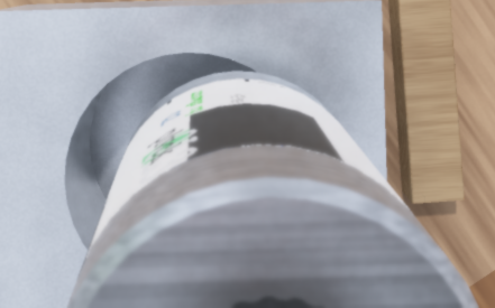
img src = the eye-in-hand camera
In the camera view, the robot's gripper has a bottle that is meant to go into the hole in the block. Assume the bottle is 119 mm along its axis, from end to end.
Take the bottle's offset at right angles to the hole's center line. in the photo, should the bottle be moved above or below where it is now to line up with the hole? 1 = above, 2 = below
2
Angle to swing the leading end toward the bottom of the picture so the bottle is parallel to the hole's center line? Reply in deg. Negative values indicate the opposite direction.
1.3
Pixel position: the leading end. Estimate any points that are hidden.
(238, 188)
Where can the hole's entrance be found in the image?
(190, 178)
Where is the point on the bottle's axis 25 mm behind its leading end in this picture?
(243, 218)
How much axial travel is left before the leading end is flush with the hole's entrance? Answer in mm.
Unclear from nearly end-on: about 14 to 40 mm. A look from the side would help.
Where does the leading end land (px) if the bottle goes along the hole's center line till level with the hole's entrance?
(236, 171)
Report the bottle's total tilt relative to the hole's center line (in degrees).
1.5
